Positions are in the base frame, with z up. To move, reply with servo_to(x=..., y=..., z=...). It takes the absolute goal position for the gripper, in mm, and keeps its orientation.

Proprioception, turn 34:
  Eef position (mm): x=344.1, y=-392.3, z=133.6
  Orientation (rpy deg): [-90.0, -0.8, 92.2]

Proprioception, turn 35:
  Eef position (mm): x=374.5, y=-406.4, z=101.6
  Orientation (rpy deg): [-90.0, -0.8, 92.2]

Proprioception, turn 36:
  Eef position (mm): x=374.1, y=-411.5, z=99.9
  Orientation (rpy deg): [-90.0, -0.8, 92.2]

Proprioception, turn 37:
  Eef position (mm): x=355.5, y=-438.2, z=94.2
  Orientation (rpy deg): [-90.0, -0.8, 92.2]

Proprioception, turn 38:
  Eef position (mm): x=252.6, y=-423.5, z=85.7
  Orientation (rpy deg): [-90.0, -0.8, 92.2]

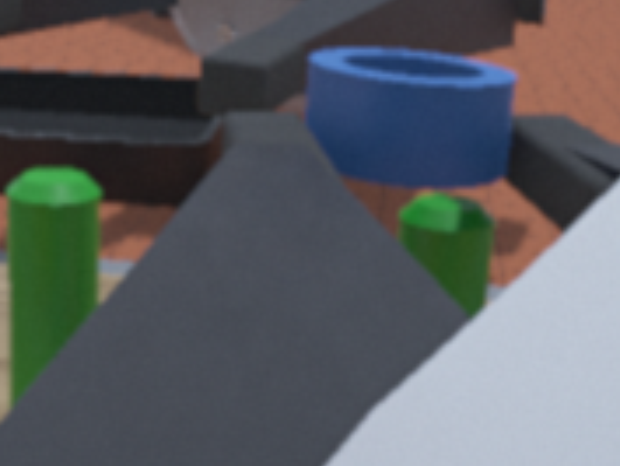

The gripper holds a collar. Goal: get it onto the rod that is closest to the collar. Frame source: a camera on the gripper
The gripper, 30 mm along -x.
servo_to(x=222.6, y=-423.5, z=85.7)
